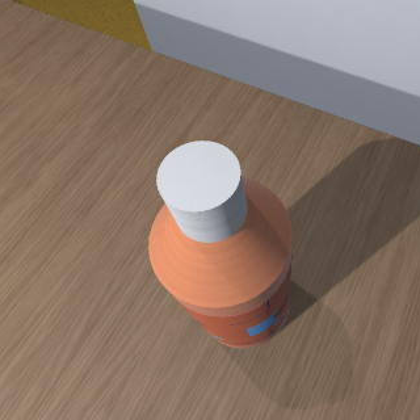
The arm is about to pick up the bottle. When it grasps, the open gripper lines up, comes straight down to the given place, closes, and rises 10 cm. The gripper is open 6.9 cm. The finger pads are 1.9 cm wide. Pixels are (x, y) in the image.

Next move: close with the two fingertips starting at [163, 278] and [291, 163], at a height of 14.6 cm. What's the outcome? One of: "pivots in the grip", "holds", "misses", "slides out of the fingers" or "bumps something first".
holds
